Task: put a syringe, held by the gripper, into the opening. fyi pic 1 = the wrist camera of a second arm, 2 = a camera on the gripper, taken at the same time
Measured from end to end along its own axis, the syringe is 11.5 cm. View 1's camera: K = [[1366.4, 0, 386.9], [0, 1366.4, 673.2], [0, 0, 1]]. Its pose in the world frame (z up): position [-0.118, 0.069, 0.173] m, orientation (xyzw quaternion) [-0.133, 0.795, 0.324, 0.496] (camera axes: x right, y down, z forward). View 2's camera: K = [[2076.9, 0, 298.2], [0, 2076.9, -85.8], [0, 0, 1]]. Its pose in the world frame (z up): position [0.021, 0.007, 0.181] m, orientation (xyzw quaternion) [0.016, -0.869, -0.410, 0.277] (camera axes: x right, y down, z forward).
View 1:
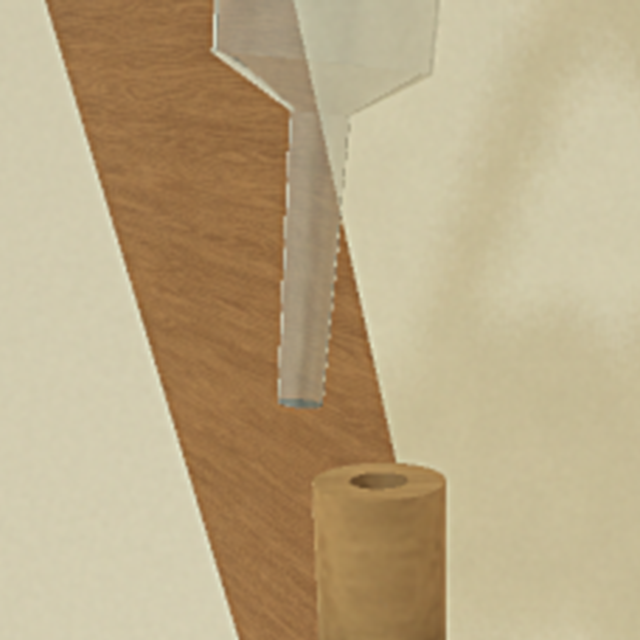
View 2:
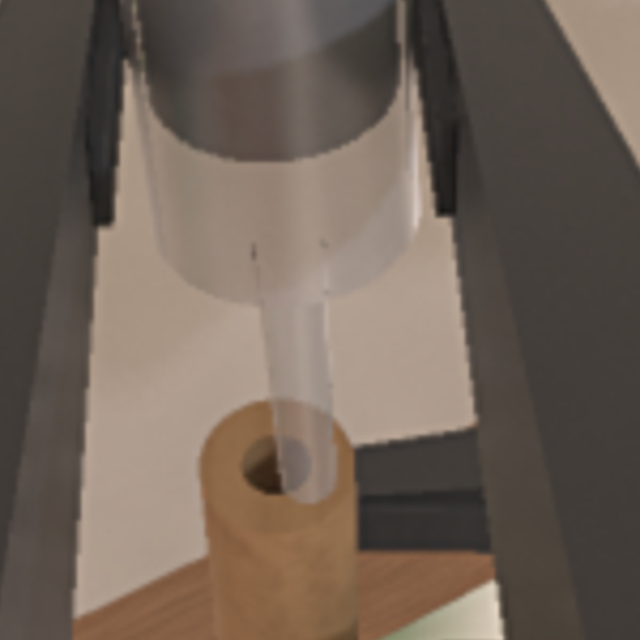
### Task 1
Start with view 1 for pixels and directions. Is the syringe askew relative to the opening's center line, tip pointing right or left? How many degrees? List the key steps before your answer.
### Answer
Tip at (300, 403)
20 mm back along its center line: (321, 106)
If it were straight, that would be at (286, 104)
The difference has a component of 34.7 px right
At about 15.01 px/mm, that's 34.7 / 15.01 = 2.3 mm
Its rear end leans asin(2.3 / 20) = 7° that way, so its tip points left
Answer: left, 7°
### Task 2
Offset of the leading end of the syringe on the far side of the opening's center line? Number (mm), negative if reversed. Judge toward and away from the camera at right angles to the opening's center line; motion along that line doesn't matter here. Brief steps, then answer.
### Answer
View 1: tip at (300, 403), opening at (379, 480)
View 2: tip at (308, 481), opening at (276, 464)
Let g be the gap along the axis, d the offset away from view 1's camera, and s the offset to the right in view 1
s ≈ -5.6 mm
In view 1 it looks 5.7 mm out along the axis: 0.96 g + 0.28 d + 0.01 s = 5.7
In view 2 it looks 1.9 mm across the axis (right is positive): -1.0 d - 0.01 s = 1.9
Solving: g = 6.5 mm, d = -1.8 mm
Answer: -1.8
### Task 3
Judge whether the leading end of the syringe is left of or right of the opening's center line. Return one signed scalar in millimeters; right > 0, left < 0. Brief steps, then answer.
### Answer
Tip at (300, 403), opening at (379, 480)
Gap along the axis ≈ 6.5 mm
Pushed straight in, it lands at (304, 489)
Its miss has a component of 75.2 px left
Scale that way ≈ 13.31 px/mm
Offset = 75.2 / 13.31 = 5.6 mm
Answer: -5.6
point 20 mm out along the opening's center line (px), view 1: (372, 202)
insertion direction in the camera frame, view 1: [0.02, 0.91, 0.41]
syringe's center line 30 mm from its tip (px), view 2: (276, 105)
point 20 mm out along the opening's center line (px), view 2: (263, 269)
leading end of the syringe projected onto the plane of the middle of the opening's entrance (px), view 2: (311, 539)
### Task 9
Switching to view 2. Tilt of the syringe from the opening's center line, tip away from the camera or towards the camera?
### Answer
towards
